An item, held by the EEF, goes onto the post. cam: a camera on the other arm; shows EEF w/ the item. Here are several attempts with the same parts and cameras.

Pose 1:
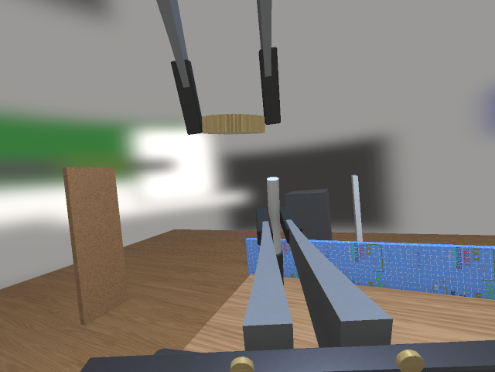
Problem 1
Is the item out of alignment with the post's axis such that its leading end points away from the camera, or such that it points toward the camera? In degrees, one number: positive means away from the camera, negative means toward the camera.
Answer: -9

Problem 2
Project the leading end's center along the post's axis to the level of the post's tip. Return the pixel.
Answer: (238, 182)

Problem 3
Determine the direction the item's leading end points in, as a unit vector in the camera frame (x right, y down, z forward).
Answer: [0.01, 0.98, 0.20]

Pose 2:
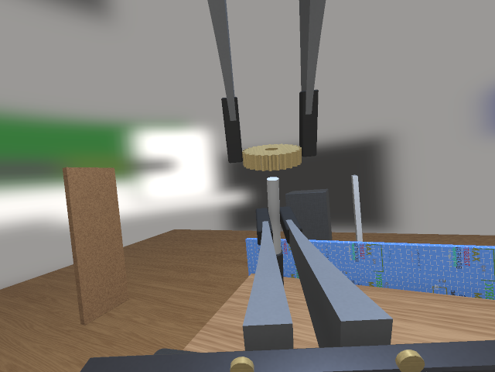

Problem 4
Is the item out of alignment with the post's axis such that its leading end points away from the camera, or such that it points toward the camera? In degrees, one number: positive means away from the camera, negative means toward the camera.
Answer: 0

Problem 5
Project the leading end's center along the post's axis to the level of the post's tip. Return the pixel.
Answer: (272, 178)

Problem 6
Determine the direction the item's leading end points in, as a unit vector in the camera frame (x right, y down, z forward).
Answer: [0.08, 0.94, 0.34]

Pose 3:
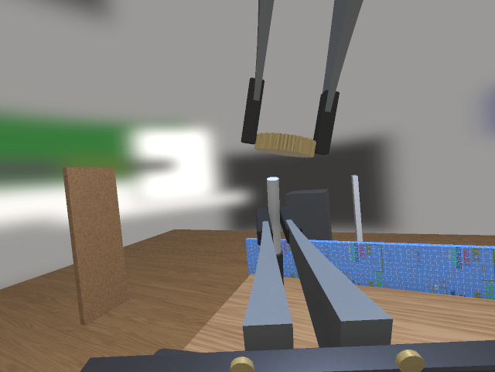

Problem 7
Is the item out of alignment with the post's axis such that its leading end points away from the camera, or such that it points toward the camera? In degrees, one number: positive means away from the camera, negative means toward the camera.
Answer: -17

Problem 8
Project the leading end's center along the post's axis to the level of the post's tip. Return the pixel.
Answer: (284, 178)

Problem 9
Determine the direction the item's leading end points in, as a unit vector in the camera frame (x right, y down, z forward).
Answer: [-0.15, 0.99, 0.08]

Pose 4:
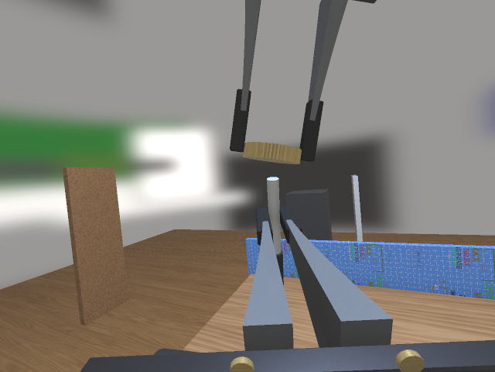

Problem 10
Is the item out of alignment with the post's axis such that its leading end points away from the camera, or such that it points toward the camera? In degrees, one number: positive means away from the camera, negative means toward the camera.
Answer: -17

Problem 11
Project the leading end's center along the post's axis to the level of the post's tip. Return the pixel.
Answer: (271, 177)

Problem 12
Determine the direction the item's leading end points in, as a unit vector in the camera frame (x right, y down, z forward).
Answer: [-0.13, 0.99, 0.08]
